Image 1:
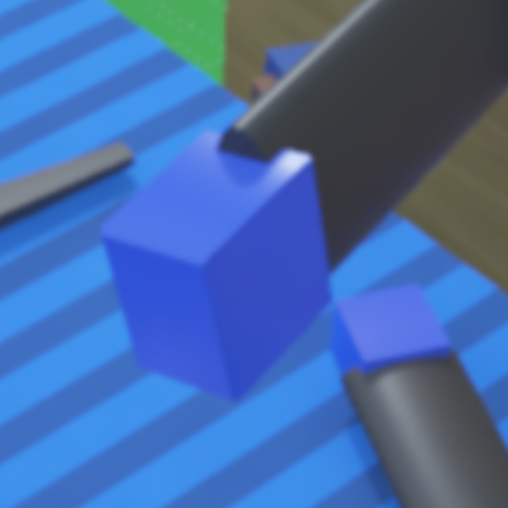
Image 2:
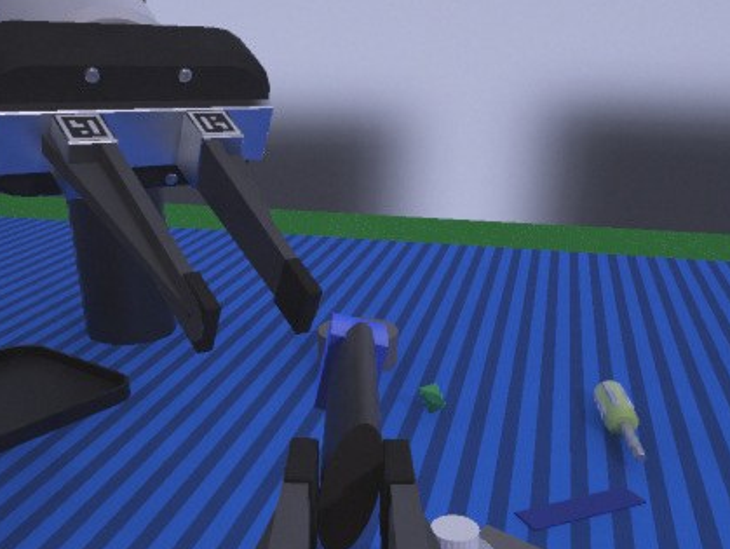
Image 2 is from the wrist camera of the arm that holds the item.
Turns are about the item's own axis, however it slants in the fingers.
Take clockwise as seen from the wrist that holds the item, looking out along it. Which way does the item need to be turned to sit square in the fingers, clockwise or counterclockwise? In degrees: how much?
Counterclockwise, 13°

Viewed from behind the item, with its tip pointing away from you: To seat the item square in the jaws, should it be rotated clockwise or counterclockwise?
Counterclockwise

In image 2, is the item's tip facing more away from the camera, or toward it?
Away
